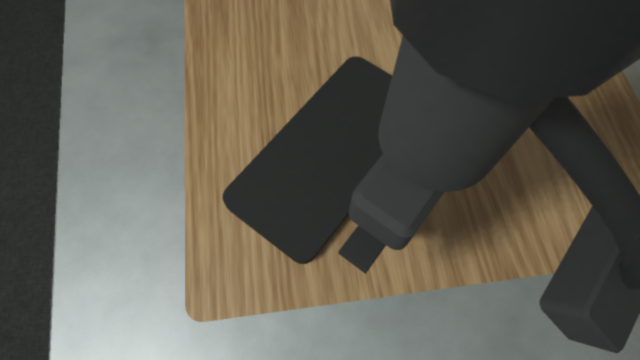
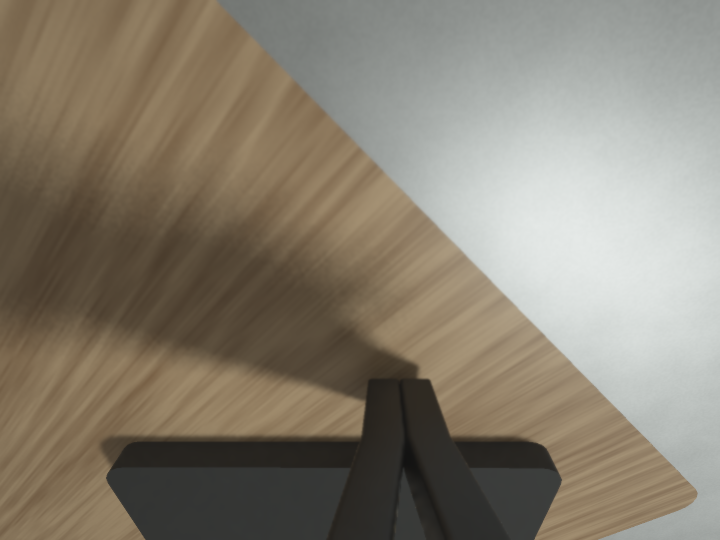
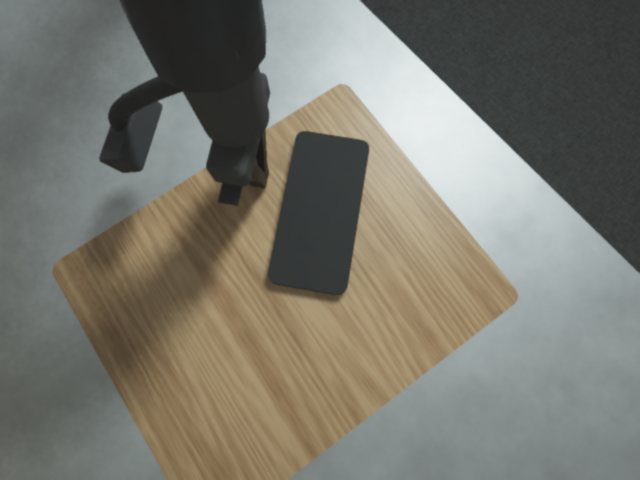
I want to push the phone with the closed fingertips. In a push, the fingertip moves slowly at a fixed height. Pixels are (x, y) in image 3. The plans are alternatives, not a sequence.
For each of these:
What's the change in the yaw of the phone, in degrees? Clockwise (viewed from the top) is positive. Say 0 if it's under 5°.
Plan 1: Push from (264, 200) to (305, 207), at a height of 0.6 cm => 0
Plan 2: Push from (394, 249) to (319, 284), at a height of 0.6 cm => 20
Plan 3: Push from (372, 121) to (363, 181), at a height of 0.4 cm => 12
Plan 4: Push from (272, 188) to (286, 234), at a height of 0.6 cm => -11
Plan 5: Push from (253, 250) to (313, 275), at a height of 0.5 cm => -28
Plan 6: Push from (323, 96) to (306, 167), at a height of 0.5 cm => -7
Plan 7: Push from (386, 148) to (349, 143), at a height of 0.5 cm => -14
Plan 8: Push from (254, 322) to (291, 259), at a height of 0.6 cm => 0
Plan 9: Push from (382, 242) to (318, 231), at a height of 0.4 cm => 20
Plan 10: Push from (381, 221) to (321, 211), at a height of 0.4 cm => 0
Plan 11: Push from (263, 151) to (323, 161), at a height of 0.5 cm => 21
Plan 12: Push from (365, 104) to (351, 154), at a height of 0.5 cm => 0
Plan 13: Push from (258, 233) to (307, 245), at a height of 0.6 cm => -22
